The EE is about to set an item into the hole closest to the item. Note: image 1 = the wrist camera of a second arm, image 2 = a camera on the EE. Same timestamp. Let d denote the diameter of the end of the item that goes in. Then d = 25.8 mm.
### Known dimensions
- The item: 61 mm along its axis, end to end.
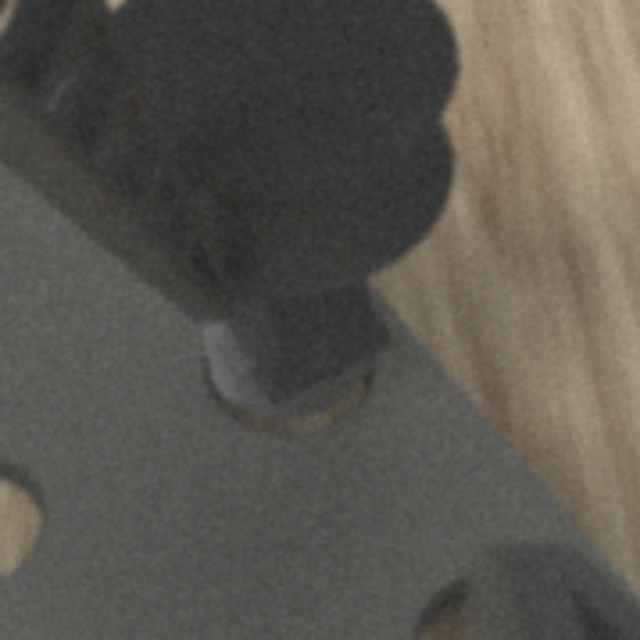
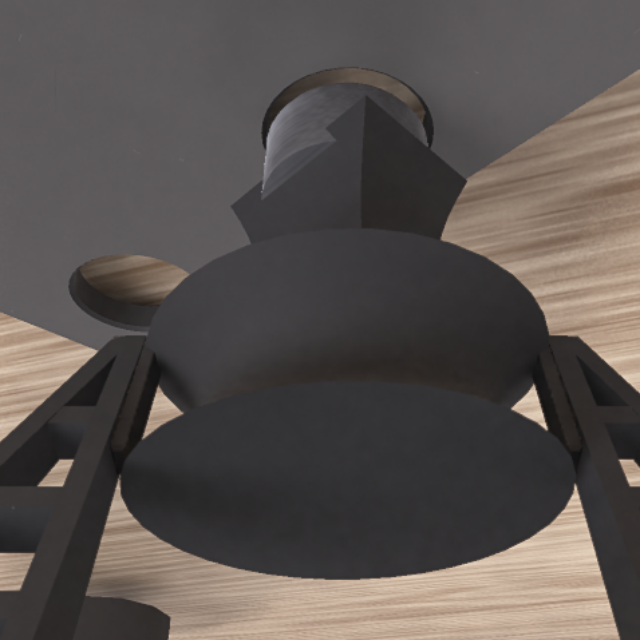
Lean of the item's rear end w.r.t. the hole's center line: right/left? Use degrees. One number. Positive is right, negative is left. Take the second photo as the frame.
-1
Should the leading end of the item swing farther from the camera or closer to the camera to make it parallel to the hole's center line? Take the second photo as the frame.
closer
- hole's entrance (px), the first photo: (288, 368)
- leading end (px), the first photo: (288, 360)
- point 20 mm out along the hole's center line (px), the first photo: (292, 284)
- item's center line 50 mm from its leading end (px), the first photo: (272, 127)
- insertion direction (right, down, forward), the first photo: [0.06, 0.58, 0.81]
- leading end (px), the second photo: (347, 146)
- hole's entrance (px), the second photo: (347, 137)
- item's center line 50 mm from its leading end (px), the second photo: (346, 415)
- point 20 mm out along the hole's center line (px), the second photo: (349, 232)
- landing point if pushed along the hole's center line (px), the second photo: (346, 137)
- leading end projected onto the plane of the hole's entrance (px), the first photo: (288, 368)
